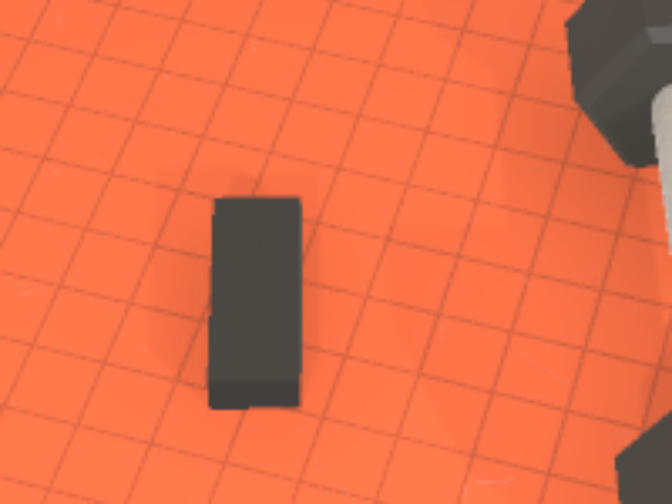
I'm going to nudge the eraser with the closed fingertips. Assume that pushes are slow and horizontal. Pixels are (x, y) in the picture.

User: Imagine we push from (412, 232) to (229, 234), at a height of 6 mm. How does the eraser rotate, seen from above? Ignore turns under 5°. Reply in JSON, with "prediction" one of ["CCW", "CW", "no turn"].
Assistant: {"prediction": "CCW"}
